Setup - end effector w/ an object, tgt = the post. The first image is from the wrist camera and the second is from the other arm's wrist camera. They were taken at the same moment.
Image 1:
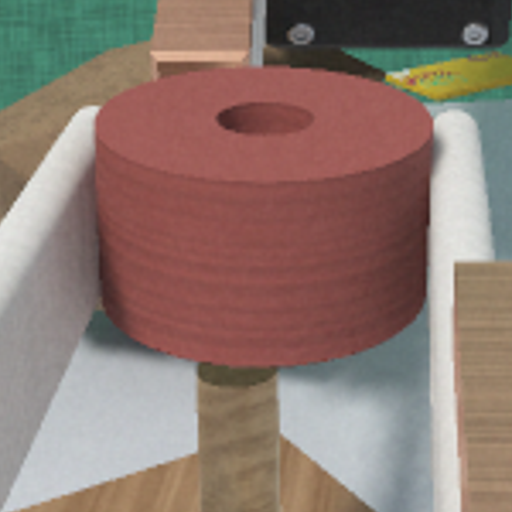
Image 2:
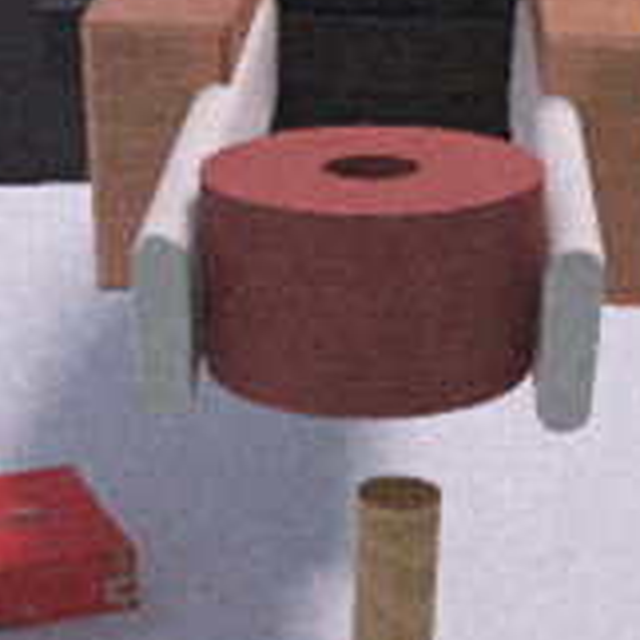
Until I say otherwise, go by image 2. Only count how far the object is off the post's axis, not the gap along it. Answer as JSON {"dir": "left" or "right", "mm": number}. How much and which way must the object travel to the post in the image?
{"dir": "right", "mm": 3}
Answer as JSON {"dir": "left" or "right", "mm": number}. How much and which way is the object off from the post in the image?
{"dir": "left", "mm": 3}
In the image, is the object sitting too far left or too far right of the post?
Left
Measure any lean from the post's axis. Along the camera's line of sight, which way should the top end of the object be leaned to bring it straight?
Toward the camera
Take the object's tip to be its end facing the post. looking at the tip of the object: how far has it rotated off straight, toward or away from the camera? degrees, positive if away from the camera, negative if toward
-2°
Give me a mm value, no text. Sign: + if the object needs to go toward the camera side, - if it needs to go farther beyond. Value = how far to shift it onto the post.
4
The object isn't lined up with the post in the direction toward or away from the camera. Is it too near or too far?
Too far
